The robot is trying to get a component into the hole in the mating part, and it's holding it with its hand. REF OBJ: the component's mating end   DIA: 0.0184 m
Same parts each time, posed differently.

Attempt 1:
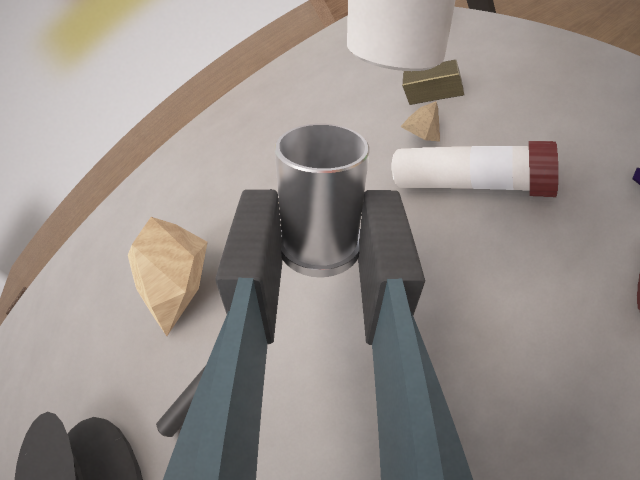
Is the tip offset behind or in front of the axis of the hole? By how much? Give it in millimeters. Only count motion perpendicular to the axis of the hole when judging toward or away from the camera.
in front, 8.7 mm
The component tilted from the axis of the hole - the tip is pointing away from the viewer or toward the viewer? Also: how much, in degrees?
away, 7 degrees
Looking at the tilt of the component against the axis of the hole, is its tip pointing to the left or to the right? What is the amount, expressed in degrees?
right, 1 degree
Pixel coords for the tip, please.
(395, 52)
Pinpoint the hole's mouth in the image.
(322, 144)
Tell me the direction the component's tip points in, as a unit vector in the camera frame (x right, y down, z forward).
[0.02, 0.59, 0.81]

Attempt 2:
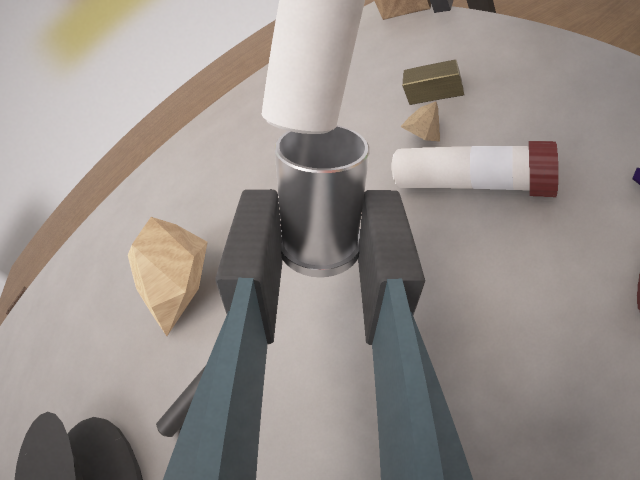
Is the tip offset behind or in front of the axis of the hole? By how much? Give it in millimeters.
behind, 1.0 mm
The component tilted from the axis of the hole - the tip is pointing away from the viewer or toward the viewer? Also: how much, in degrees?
toward, 10 degrees
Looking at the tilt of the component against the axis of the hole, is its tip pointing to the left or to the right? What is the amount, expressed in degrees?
left, 10 degrees
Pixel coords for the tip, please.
(298, 122)
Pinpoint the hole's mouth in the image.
(322, 144)
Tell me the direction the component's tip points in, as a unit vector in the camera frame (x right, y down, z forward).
[-0.18, 0.79, 0.59]

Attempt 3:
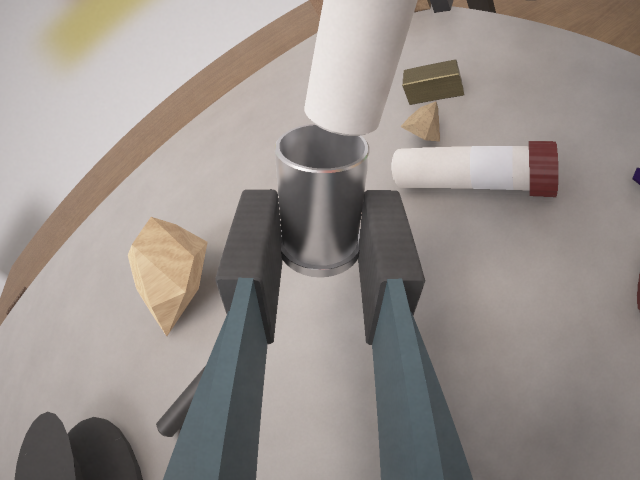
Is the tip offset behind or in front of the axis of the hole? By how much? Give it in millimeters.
behind, 1.4 mm
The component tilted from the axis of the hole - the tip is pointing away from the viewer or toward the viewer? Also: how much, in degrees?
away, 2 degrees
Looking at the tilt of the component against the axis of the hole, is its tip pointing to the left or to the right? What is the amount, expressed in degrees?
left, 9 degrees
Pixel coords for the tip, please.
(341, 117)
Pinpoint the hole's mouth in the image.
(322, 144)
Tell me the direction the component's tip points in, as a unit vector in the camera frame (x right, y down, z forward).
[-0.16, 0.64, 0.75]

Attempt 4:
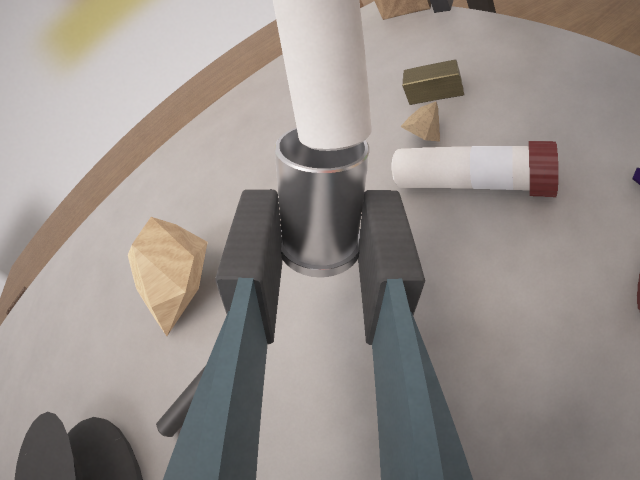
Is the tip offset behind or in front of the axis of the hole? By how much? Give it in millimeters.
behind, 1.8 mm
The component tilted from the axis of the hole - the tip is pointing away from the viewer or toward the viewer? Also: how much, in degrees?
toward, 5 degrees
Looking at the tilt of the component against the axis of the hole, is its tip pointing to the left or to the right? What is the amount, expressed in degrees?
right, 9 degrees
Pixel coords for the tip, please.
(335, 135)
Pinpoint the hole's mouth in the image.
(322, 144)
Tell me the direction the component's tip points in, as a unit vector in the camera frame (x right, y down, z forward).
[0.14, 0.74, 0.66]

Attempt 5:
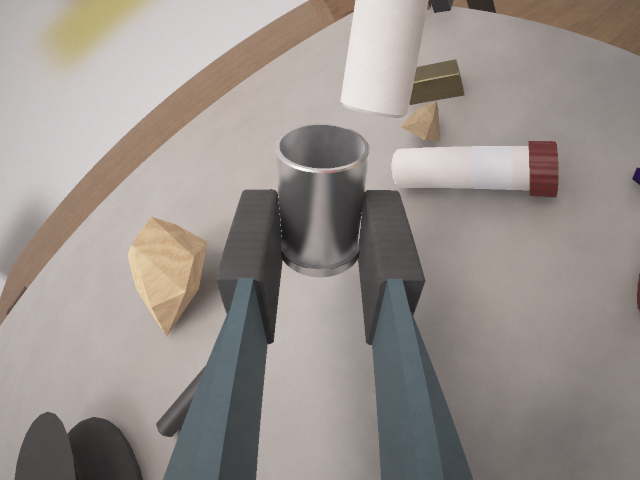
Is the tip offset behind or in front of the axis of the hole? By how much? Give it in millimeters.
behind, 12.2 mm
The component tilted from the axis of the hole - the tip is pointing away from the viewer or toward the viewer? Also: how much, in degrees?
toward, 15 degrees
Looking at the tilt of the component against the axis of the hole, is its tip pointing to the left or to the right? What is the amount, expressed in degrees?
left, 5 degrees
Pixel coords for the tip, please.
(373, 110)
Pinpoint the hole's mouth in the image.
(322, 144)
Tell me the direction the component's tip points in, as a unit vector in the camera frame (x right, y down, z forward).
[-0.12, 0.84, 0.53]

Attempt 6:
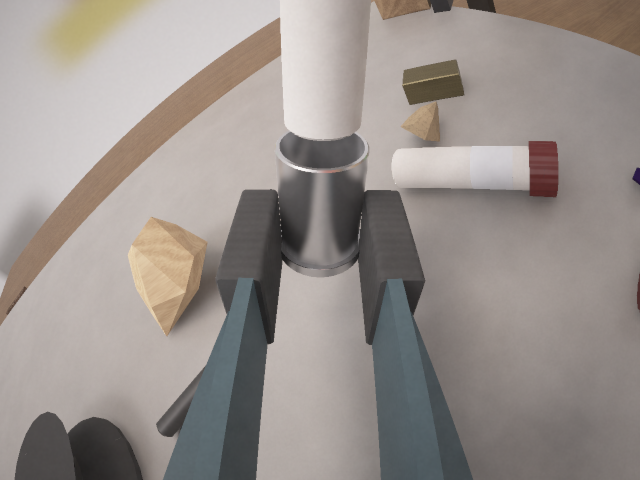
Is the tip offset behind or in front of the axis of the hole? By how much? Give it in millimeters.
0.0 mm
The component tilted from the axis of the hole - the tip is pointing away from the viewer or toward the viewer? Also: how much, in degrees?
0 degrees
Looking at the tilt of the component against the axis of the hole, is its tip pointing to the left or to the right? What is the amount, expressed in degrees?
0 degrees
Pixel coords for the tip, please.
(322, 124)
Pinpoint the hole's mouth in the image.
(322, 144)
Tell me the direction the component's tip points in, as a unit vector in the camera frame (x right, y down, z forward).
[-0.01, 0.68, 0.73]

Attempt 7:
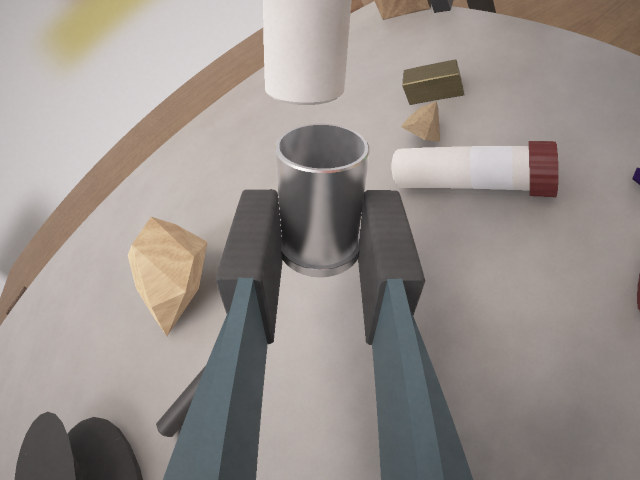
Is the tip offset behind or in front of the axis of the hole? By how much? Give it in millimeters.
behind, 1.9 mm
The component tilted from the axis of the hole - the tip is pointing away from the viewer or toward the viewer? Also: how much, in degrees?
toward, 1 degree
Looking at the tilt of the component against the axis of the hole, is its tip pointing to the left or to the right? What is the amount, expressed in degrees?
left, 2 degrees
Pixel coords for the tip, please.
(304, 91)
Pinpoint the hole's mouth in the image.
(322, 144)
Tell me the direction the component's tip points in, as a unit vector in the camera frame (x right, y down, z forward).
[-0.04, 0.70, 0.72]

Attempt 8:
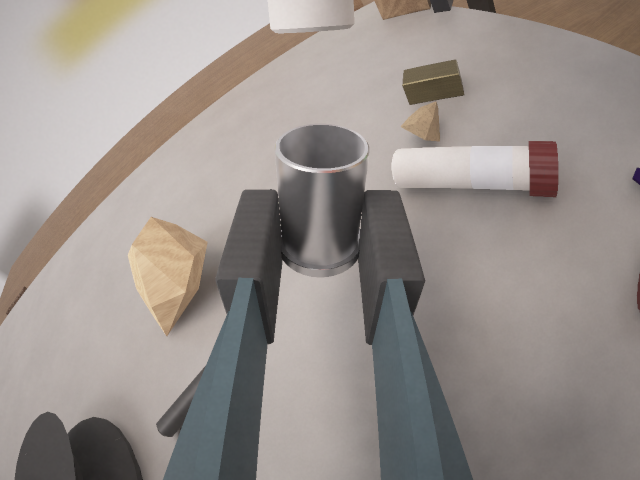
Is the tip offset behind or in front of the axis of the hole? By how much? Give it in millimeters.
behind, 3.8 mm
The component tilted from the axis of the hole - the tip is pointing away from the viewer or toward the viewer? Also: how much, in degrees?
toward, 8 degrees
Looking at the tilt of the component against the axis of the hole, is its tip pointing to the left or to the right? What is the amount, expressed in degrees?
right, 4 degrees
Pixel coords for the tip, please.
(312, 29)
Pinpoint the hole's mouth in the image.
(322, 144)
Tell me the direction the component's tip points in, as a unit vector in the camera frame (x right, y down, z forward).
[0.06, 0.77, 0.63]
